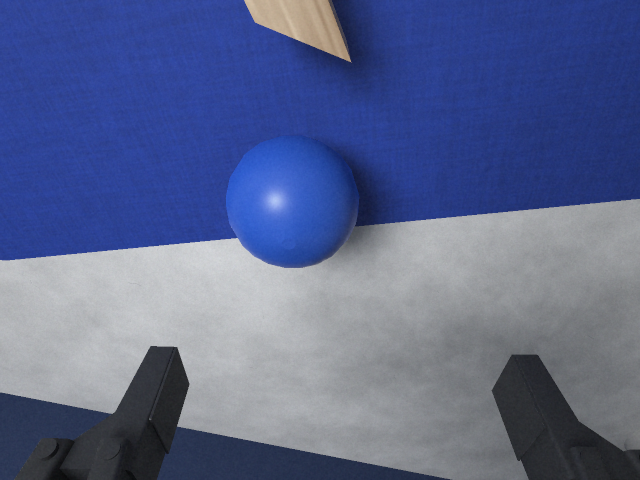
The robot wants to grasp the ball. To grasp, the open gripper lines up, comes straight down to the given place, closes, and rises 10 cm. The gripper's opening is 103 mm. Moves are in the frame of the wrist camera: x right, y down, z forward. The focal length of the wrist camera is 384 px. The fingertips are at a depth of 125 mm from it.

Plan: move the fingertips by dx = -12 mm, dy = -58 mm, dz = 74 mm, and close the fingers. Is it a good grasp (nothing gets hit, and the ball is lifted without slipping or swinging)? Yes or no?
Yes

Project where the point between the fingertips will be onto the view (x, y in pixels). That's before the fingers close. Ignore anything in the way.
(310, 209)

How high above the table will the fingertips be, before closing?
35 mm
